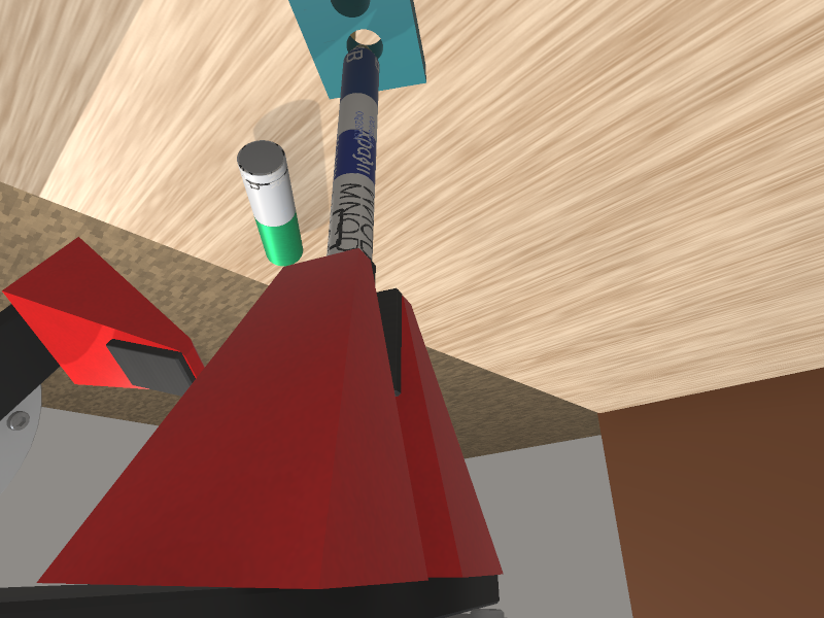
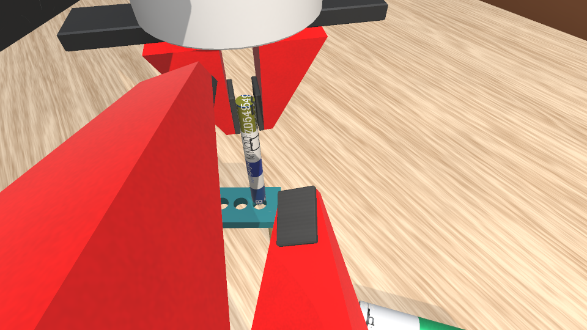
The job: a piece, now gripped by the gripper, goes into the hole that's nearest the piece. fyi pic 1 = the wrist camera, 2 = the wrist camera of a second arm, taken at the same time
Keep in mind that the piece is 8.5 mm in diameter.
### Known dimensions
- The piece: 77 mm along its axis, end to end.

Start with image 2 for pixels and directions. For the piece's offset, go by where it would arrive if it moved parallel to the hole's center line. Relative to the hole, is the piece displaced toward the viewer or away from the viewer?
Toward the viewer

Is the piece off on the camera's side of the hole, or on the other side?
the camera's side

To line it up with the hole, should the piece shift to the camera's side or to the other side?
the other side
